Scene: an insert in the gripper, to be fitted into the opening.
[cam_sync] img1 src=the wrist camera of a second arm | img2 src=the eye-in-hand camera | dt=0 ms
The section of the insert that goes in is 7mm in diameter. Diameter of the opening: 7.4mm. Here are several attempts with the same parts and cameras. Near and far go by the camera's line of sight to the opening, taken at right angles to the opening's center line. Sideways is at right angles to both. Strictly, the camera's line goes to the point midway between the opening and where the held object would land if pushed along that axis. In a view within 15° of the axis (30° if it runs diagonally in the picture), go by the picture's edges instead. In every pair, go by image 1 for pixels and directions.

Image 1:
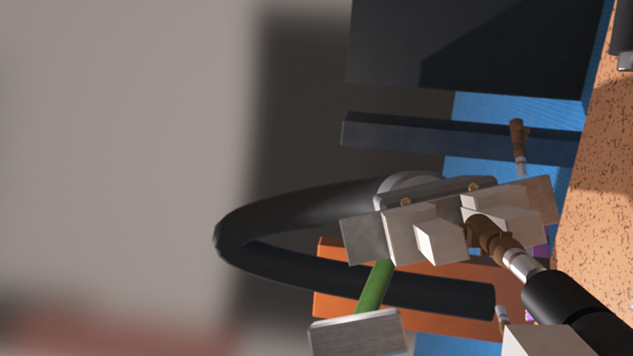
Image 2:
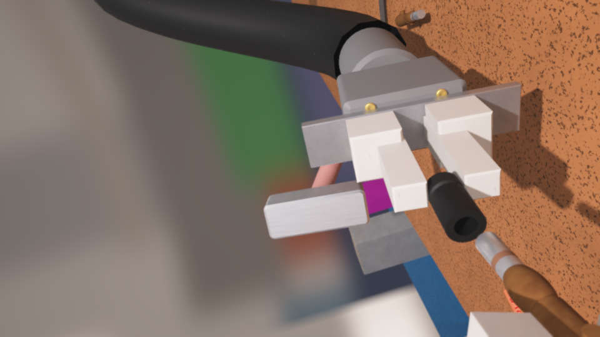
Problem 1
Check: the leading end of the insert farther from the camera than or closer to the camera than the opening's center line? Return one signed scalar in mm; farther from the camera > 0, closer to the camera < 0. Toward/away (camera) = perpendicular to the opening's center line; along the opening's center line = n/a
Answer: 3

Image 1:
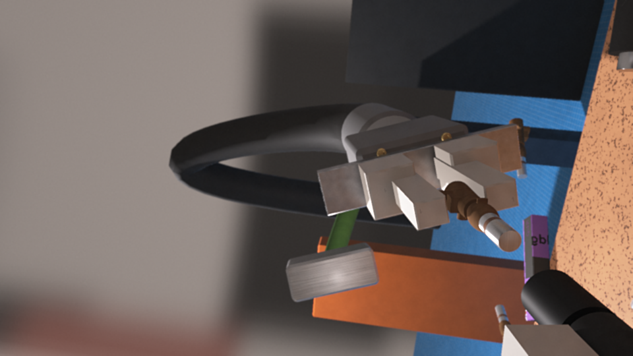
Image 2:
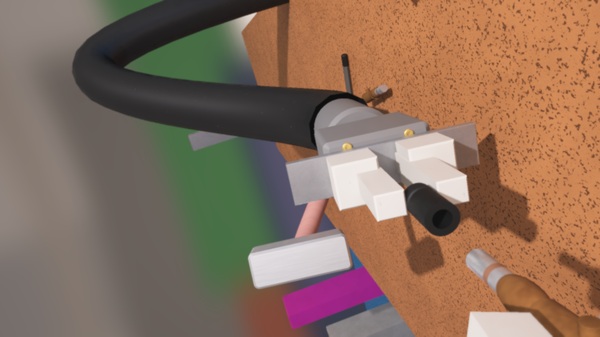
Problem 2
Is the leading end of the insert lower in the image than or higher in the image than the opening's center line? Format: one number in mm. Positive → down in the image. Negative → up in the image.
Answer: -3

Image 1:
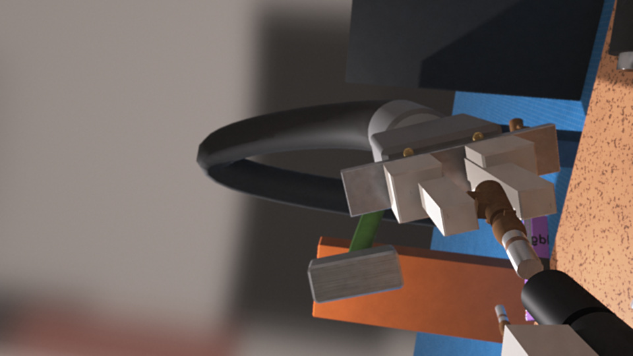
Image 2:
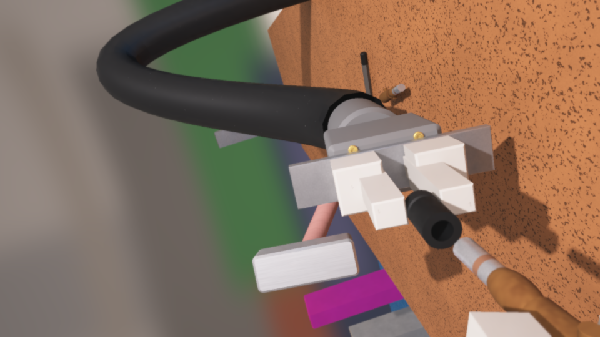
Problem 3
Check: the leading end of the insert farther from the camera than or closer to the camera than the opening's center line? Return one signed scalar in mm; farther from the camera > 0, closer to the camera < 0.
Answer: 1
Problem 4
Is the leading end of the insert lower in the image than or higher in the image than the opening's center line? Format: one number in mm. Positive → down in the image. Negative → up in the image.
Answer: -1
